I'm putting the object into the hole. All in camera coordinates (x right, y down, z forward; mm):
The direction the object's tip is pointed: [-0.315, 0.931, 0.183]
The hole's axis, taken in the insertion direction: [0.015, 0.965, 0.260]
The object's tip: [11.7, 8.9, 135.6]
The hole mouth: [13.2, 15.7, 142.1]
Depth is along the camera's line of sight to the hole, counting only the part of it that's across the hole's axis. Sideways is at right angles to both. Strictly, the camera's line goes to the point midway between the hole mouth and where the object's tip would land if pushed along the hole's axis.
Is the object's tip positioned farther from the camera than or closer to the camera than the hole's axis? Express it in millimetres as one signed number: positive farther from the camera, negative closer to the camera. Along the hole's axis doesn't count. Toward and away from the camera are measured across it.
-4.6
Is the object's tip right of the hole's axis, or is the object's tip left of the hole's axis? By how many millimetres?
1.0 mm left
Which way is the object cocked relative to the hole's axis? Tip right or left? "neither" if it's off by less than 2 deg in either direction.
left
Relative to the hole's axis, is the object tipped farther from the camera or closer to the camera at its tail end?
farther
